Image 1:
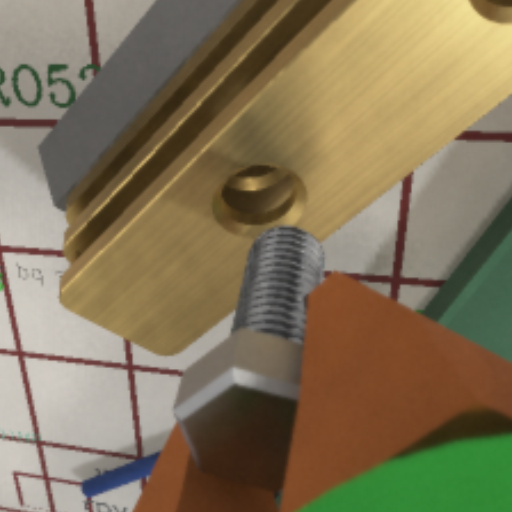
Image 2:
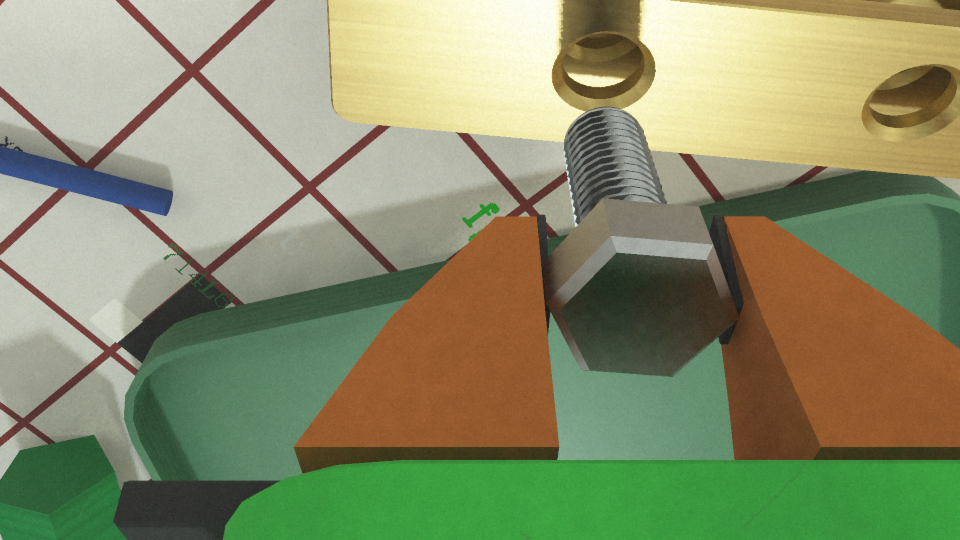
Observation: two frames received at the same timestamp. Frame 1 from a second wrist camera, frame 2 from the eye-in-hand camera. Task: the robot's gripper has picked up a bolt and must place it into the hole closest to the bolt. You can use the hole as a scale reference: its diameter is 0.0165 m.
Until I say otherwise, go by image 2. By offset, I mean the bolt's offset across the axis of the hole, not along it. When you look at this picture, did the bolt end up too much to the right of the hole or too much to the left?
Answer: left

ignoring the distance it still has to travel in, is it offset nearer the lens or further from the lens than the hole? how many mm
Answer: further from the lens, 5.8 mm

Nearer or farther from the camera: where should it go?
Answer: nearer

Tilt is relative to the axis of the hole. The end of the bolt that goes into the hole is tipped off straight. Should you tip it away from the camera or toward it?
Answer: toward

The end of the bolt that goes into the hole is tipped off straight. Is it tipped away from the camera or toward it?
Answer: away

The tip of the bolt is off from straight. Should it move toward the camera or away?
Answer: toward

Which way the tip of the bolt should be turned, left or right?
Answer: It should be turned to the right.

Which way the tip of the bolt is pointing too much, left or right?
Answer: It points too much to the left.
